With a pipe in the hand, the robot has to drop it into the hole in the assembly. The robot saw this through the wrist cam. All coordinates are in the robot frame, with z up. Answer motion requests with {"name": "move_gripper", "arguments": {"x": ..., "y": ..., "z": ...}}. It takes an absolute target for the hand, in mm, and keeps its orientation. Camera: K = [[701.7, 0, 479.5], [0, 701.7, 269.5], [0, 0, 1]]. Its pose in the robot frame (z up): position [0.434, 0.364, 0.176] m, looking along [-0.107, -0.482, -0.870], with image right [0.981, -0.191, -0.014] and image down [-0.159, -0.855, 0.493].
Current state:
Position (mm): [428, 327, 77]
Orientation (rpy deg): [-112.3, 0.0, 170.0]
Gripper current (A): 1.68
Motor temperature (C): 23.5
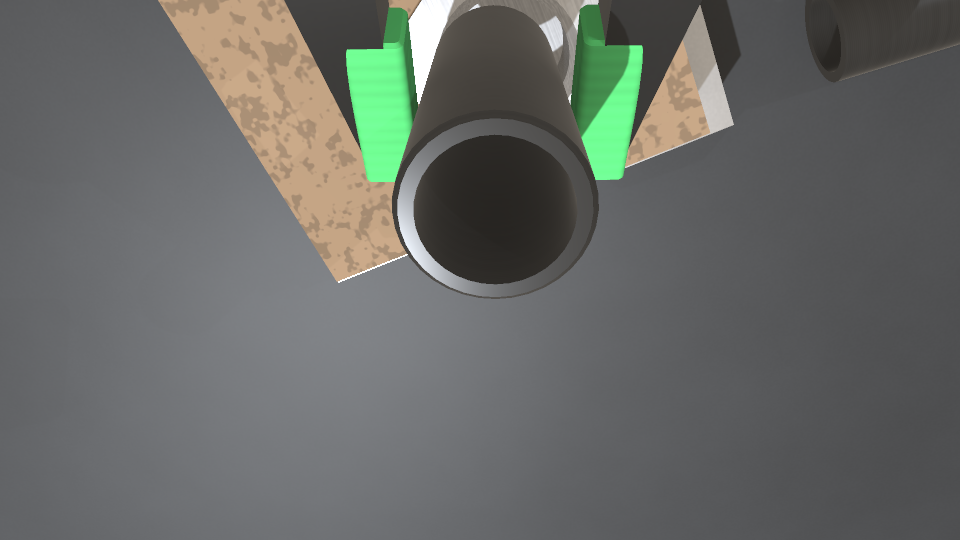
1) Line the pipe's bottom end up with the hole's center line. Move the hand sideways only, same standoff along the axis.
{"name": "move_gripper", "arguments": {"x": 431, "y": 326, "z": 77}}
